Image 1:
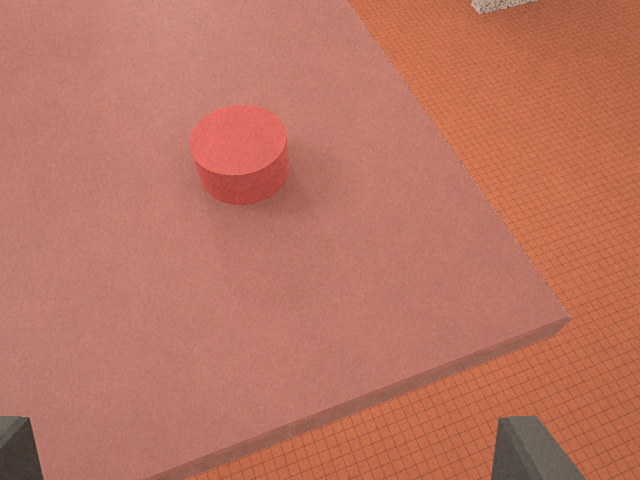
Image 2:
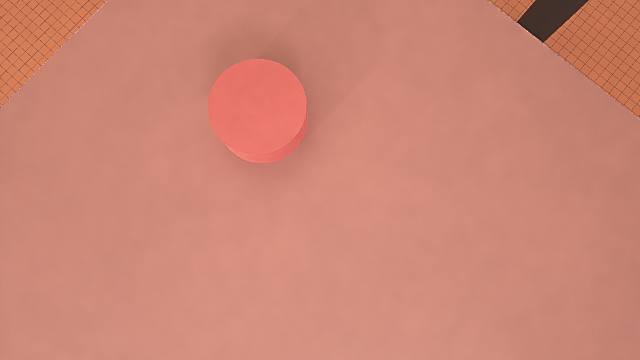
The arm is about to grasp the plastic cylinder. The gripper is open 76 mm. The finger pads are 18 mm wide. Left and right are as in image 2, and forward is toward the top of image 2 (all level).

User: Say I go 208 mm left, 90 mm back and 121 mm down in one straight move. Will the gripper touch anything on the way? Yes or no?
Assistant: No
